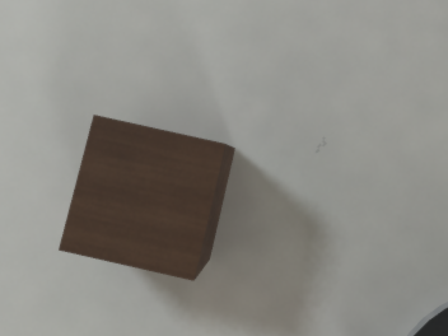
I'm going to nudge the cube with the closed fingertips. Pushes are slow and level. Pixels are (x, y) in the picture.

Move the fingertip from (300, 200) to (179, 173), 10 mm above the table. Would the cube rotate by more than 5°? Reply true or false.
true
